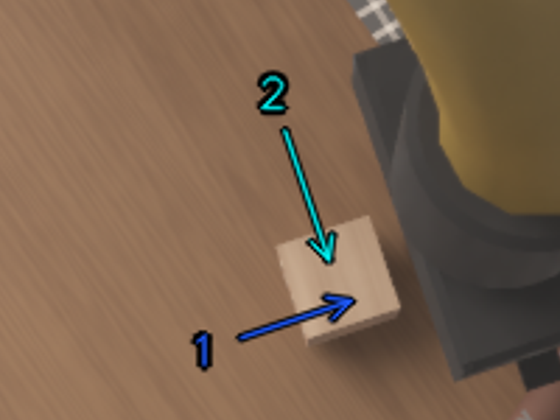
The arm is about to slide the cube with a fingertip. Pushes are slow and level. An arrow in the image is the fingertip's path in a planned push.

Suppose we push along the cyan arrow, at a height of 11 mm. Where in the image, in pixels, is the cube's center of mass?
(337, 283)

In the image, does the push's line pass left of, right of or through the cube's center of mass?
Through it

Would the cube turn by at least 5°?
No.
